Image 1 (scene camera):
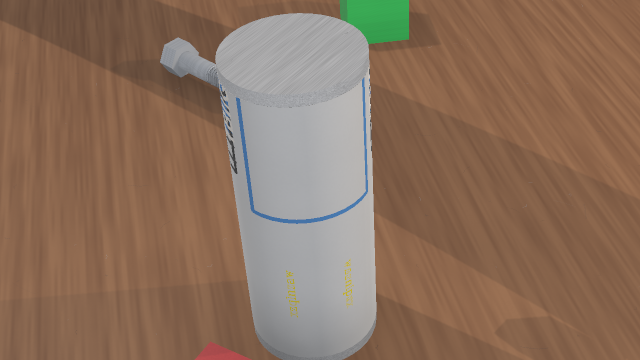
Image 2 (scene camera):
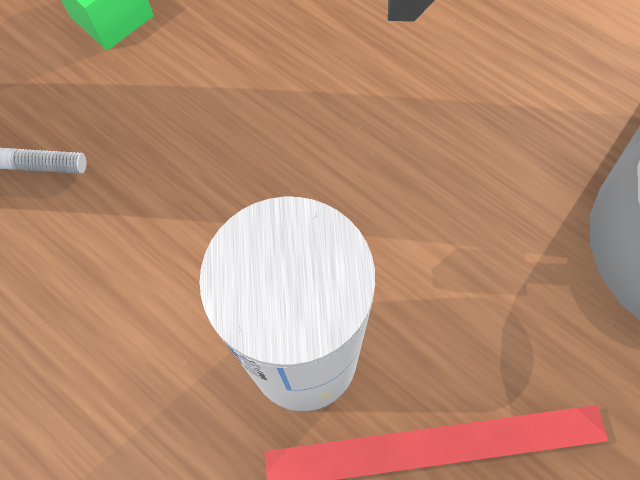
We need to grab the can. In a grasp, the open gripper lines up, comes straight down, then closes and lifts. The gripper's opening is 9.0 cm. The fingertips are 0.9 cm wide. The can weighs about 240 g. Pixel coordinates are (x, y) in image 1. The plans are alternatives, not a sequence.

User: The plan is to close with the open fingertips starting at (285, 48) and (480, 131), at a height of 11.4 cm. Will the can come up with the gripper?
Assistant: No

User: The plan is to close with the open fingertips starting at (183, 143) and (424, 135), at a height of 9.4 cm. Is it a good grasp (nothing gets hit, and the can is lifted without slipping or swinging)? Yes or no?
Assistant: Yes

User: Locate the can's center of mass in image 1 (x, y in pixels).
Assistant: (304, 199)
